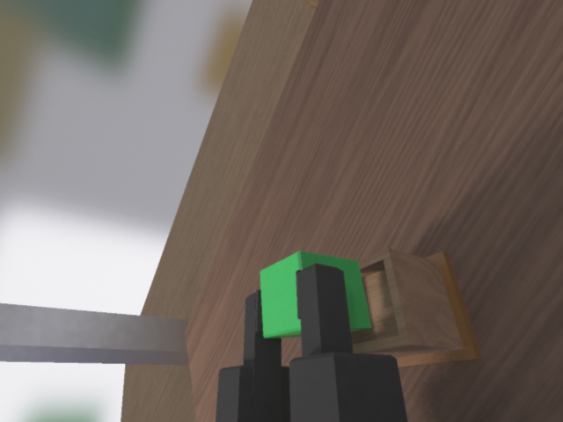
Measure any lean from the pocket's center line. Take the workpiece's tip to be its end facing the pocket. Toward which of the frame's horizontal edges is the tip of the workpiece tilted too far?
Toward the top edge
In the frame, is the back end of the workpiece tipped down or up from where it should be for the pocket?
down
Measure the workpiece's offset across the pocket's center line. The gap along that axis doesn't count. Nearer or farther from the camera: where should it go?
nearer
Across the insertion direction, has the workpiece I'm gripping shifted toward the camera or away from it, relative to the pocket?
It has shifted away from the camera.
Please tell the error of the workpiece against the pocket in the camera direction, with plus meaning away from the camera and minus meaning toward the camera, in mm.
+4 mm
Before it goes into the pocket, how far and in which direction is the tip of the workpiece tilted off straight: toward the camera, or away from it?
5° away from the camera
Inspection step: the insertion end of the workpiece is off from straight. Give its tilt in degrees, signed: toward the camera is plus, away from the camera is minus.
-5°
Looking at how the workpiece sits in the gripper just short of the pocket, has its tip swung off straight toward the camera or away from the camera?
Its tip has swung 5° away from the camera.
